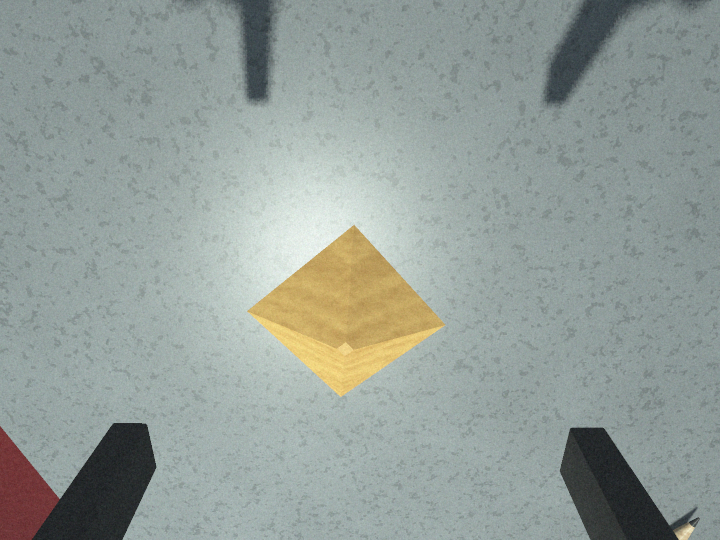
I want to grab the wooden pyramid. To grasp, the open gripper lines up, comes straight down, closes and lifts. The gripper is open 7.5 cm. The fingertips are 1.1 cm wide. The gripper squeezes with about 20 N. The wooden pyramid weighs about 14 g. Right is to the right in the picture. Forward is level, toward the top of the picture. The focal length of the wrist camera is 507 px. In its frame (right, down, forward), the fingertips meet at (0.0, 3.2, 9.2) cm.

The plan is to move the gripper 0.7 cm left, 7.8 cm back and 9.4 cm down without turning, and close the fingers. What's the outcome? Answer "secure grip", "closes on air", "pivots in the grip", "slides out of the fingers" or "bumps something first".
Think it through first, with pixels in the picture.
Open fingertips: (252, 418) and (433, 420)
Their height above the table: 0.9 cm
Way in: clear.
Between the pads: nothing. They close 0.9 cm short of it.
Answer: closes on air
